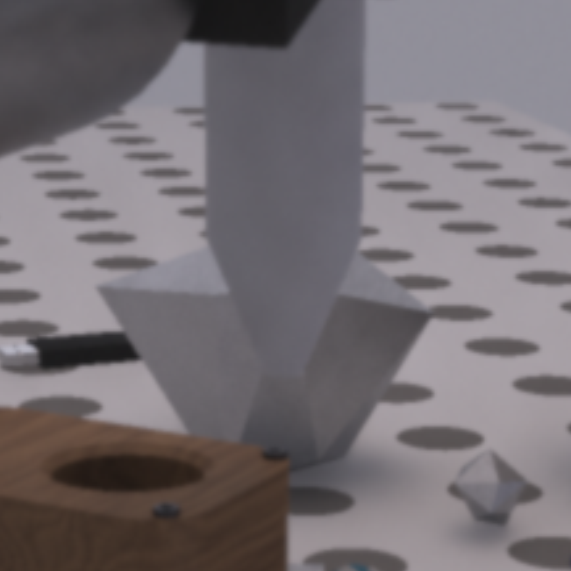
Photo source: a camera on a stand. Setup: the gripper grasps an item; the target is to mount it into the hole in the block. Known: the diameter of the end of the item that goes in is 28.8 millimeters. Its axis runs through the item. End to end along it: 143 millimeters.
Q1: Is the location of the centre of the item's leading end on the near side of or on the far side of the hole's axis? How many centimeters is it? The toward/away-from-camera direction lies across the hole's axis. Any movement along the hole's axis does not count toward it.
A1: 1.1 cm to the near side
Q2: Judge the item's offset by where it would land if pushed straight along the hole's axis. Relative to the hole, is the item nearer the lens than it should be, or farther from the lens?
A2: Nearer
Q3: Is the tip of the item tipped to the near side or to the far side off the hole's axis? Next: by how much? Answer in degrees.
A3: 2° to the far side
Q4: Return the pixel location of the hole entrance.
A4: (127, 466)
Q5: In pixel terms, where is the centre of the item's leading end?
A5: (283, 372)
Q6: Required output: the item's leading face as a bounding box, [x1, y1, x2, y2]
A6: [264, 367, 302, 378]
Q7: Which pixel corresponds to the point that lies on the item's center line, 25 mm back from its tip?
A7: (283, 242)
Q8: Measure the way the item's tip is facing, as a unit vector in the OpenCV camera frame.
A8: [0.00, 0.93, 0.37]
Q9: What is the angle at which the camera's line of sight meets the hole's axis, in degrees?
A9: 73
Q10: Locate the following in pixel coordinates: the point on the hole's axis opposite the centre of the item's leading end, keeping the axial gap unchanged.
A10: (126, 358)
